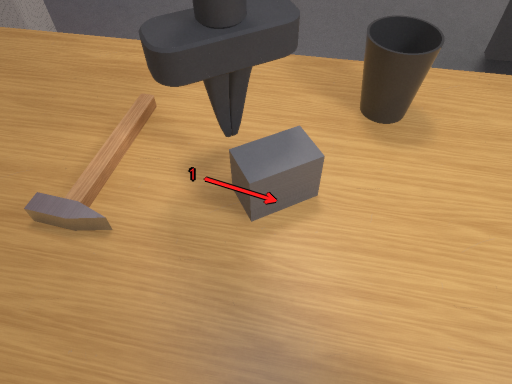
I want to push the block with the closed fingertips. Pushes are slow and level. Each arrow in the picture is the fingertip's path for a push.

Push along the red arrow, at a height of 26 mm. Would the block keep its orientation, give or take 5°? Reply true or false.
false

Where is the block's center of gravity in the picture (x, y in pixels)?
(275, 173)
